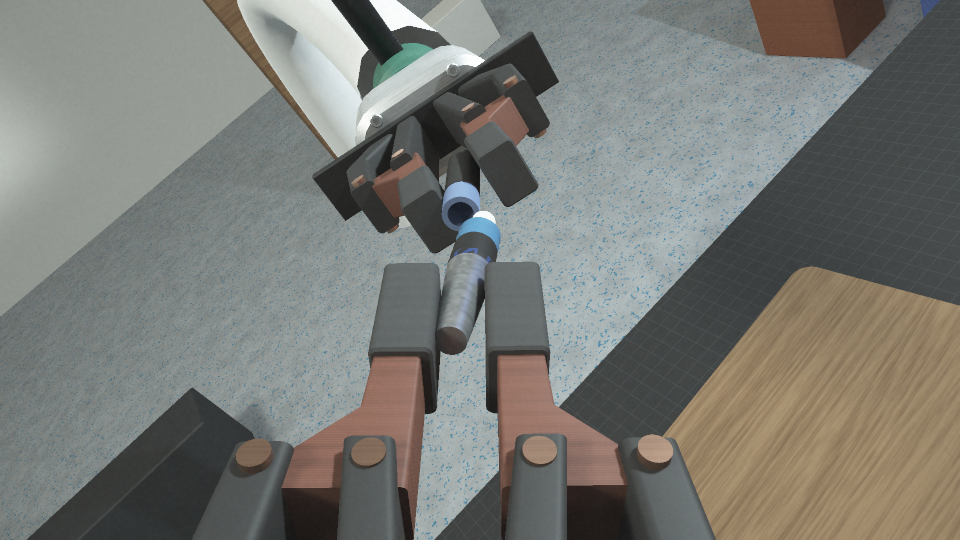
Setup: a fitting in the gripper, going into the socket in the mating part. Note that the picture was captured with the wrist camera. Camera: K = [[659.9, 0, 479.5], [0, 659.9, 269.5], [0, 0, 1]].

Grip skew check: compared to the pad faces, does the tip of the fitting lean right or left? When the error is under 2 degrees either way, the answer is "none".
right

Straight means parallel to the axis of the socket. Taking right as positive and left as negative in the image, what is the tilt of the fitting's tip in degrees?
7°

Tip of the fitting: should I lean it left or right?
Left.

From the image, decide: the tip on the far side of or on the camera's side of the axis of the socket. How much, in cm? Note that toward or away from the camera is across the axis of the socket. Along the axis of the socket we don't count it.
far side, 0.03 cm

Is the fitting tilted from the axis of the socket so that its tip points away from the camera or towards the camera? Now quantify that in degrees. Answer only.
away, 1 degree

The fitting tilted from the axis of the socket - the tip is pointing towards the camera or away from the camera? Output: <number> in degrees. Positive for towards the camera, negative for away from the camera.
-1

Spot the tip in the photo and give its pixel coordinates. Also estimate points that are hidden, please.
(483, 221)

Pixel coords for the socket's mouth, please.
(460, 214)

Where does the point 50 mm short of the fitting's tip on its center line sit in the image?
(451, 337)

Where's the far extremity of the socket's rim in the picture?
(460, 226)

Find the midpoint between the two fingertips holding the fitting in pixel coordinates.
(463, 294)

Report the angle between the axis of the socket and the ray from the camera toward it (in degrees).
24 degrees

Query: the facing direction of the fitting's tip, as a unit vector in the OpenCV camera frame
[0.11, -0.46, 0.88]

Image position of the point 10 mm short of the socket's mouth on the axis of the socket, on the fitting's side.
(459, 232)

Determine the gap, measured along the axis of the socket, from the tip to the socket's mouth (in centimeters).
0.31 cm

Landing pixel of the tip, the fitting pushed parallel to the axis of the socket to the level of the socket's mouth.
(483, 216)

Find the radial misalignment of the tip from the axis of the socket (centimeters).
0.55 cm
